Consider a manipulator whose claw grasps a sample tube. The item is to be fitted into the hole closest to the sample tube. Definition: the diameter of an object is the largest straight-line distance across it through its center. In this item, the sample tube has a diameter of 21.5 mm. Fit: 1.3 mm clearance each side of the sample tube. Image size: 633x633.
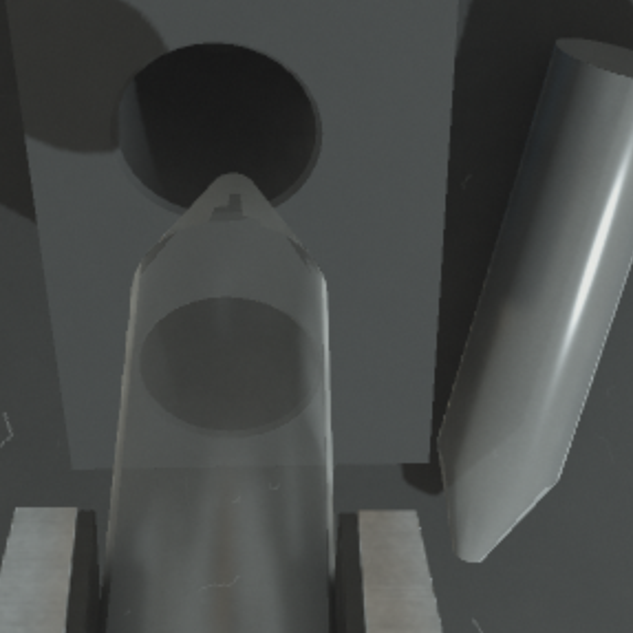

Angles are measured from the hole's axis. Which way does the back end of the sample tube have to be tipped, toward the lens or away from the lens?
Toward the lens
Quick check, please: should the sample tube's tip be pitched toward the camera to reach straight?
No
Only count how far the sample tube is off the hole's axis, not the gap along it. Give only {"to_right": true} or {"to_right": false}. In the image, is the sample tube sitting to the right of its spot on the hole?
{"to_right": true}
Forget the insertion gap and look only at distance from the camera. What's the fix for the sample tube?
Move it toward the camera.
